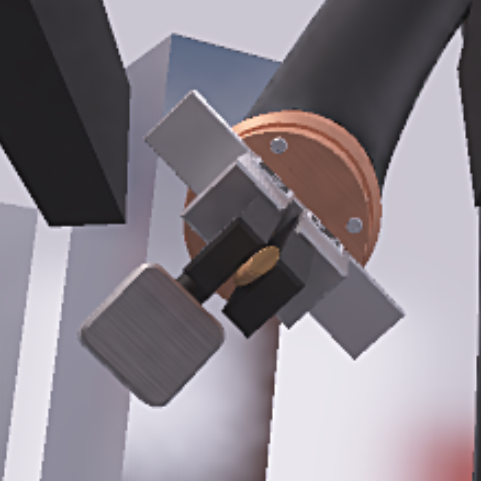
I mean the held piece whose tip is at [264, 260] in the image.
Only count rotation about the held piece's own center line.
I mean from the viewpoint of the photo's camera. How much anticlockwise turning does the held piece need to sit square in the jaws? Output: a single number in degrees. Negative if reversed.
2
